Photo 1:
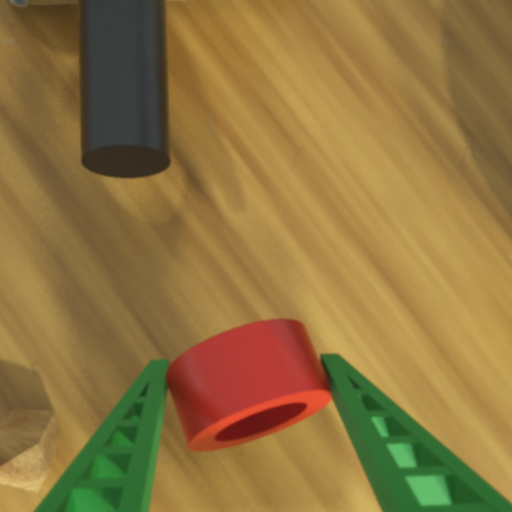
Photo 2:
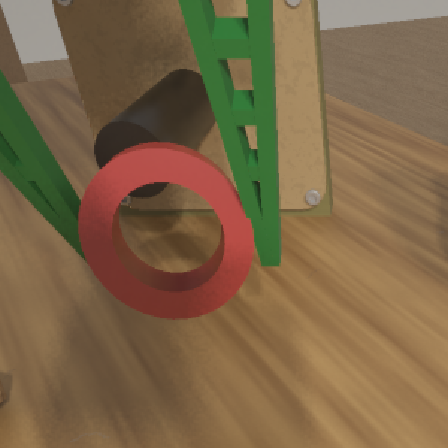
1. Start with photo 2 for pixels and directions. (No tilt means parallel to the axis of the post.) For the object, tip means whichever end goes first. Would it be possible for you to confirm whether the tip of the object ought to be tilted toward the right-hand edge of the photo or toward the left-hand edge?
It ought to be tilted toward the right-hand edge.
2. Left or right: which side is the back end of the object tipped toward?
Right
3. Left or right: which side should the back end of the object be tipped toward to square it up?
Left
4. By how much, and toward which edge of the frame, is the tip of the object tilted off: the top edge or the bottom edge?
12° toward the bottom edge
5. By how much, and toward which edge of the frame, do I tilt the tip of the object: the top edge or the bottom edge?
12° toward the top edge
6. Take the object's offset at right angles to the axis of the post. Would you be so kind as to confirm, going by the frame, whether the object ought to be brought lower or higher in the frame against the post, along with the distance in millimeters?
Lower, 0.9 mm
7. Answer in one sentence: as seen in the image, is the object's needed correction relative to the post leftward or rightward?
Its needed correction is leftward.
